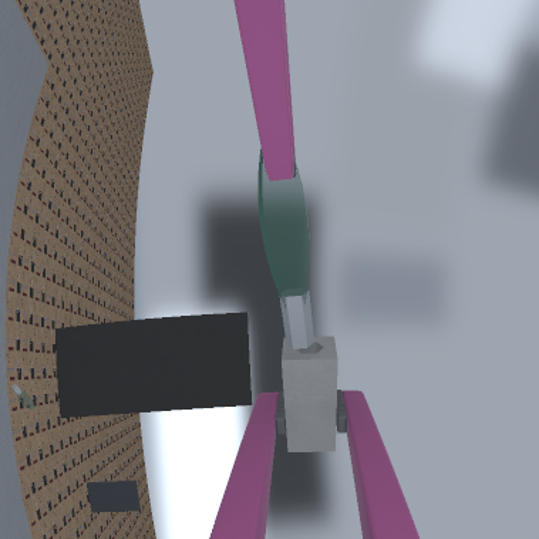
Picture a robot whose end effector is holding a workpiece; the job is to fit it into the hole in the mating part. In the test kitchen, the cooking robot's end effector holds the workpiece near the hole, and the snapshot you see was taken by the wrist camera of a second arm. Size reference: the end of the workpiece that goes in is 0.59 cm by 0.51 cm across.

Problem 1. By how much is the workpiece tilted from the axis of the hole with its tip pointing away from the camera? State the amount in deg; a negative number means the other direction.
-1.5

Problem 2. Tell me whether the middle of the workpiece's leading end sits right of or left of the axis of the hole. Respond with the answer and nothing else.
left

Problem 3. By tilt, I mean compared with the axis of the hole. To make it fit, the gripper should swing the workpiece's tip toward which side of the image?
Left

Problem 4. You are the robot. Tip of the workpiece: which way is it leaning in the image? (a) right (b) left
a

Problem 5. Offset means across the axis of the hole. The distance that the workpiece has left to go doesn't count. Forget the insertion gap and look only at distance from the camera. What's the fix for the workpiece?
Move it away from the camera.

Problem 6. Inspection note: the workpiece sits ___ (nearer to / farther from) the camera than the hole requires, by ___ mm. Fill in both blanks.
Nearer to, 3 mm
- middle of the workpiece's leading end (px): (300, 343)
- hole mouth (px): (309, 347)
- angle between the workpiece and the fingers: 0.0°
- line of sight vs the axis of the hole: 62.9°
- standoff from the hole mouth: 3 mm
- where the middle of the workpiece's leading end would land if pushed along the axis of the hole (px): (301, 354)
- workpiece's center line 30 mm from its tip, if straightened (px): (295, 199)
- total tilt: 4.8°
